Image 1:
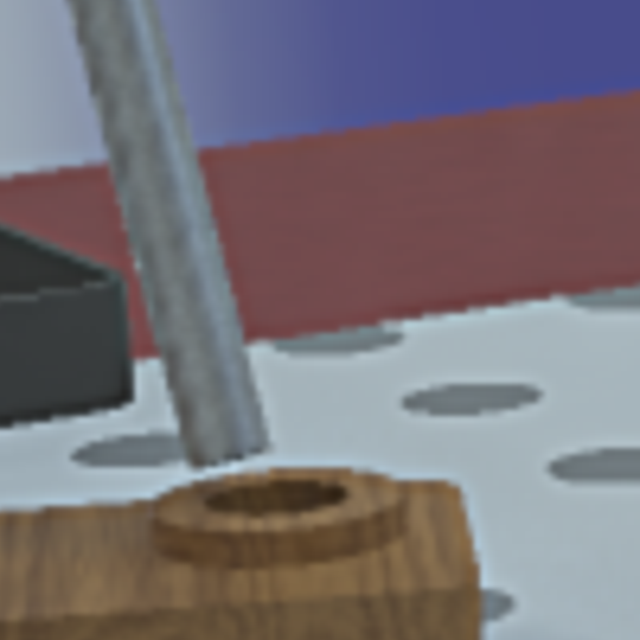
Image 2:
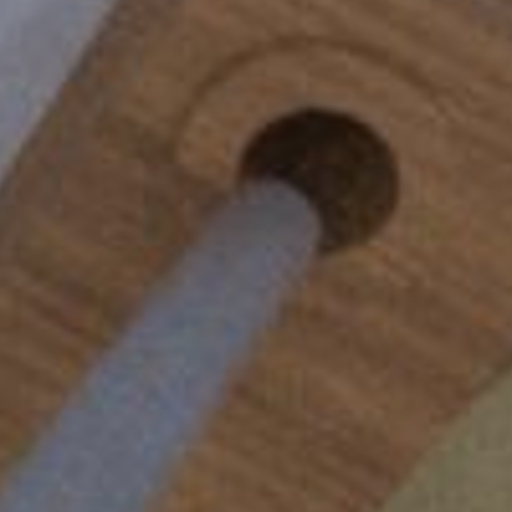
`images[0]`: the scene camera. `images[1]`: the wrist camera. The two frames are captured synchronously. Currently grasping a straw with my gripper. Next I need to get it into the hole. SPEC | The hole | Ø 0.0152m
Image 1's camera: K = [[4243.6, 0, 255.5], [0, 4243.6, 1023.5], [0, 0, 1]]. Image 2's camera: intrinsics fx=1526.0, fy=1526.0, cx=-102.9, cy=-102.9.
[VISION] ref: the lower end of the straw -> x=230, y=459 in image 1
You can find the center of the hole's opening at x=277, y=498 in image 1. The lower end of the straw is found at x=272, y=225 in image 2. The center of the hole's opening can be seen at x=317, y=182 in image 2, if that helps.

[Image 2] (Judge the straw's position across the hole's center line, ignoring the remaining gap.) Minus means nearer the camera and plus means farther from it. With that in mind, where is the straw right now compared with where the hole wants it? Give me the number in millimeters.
+2.2 mm

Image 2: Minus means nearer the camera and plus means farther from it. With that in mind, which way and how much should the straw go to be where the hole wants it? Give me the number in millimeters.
-2.2 mm

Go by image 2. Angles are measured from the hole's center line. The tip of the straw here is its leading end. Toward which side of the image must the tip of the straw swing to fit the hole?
Left

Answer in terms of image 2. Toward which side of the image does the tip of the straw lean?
Right
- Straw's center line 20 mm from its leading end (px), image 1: x=182, y=272
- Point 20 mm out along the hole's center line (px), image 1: x=263, y=307
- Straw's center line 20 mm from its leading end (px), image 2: x=199, y=327
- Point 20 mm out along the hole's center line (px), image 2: x=333, y=285
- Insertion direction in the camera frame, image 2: [0.19, -0.25, 0.95]
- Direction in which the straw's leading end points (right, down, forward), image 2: [0.51, -0.25, 0.83]
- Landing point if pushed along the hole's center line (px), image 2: x=270, y=206
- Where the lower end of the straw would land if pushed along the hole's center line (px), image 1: x=233, y=496

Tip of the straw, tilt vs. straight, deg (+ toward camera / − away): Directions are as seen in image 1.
16°

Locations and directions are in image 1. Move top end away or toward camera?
toward

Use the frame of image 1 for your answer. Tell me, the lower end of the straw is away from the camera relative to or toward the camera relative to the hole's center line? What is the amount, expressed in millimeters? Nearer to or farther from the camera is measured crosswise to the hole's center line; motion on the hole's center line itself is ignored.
2.2 mm away
